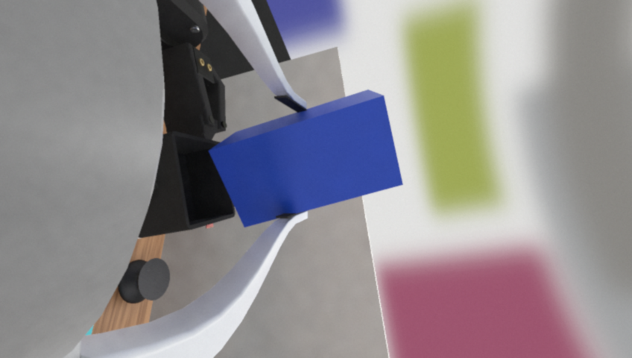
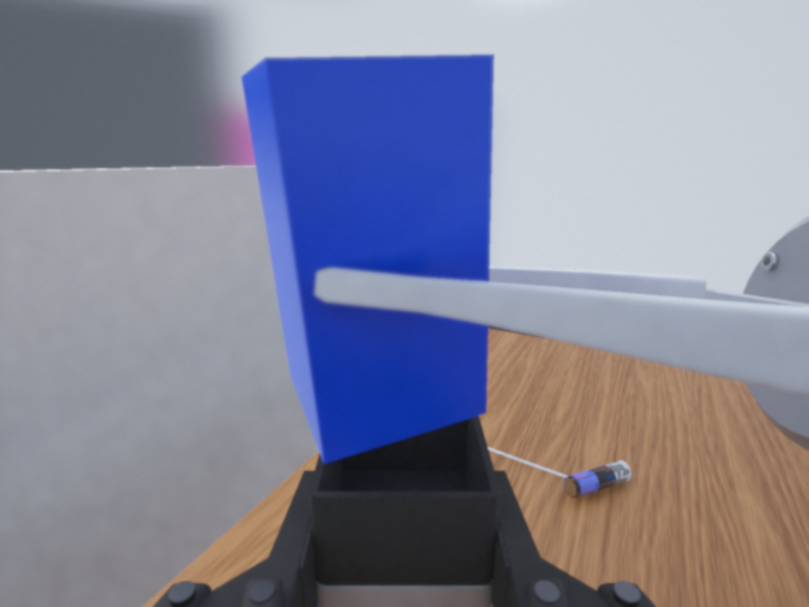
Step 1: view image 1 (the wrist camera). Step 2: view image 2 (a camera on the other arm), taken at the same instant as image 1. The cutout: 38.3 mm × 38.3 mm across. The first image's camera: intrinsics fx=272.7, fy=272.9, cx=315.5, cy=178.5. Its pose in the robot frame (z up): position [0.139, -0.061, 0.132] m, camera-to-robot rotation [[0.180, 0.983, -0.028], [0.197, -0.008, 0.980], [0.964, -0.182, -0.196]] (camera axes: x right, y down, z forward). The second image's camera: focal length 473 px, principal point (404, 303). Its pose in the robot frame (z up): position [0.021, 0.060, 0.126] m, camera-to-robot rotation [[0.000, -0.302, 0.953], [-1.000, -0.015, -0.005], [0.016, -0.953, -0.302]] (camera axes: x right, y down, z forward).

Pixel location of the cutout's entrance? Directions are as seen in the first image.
(208, 179)

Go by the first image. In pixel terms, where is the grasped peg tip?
(239, 175)

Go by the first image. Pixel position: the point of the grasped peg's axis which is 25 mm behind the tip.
(286, 161)

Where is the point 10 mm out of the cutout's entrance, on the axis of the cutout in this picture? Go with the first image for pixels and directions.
(226, 176)

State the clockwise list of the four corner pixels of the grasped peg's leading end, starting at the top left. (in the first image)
(208, 150), (235, 131), (261, 193), (244, 227)

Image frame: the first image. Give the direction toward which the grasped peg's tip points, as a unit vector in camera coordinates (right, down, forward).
[-0.95, 0.27, 0.13]

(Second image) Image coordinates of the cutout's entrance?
(404, 440)

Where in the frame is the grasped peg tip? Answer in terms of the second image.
(380, 392)

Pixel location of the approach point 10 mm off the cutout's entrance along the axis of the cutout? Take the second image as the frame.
(404, 406)

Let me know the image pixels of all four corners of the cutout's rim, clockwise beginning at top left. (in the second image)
(339, 403), (469, 403), (491, 491), (317, 491)

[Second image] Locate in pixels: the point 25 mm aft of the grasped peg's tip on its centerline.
(372, 300)

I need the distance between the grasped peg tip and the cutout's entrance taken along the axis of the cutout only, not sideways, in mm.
13.6

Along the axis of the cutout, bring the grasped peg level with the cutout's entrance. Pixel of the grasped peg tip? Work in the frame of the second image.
(381, 439)

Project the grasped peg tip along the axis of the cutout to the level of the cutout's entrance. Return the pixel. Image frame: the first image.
(215, 180)

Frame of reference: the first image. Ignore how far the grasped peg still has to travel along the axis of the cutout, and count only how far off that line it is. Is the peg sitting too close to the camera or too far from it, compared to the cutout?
Too far

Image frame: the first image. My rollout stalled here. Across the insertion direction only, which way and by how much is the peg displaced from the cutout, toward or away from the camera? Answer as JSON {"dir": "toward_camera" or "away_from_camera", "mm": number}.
{"dir": "away_from_camera", "mm": 6.0}

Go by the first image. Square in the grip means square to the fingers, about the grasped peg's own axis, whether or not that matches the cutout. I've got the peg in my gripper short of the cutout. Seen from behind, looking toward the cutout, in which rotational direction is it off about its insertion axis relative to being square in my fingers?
Counter-clockwise

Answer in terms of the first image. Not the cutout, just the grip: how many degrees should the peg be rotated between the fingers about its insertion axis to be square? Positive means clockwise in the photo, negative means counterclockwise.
21.4°

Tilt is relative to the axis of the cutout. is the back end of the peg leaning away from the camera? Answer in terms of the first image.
yes

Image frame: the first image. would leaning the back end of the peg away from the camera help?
no

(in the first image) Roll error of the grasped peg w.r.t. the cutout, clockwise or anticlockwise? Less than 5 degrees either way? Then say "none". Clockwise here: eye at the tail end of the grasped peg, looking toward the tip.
anticlockwise

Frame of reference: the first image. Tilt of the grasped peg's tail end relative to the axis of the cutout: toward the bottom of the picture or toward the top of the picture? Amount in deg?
4.9 degrees up

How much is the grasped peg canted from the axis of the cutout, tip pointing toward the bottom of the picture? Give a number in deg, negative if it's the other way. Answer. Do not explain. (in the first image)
4.9
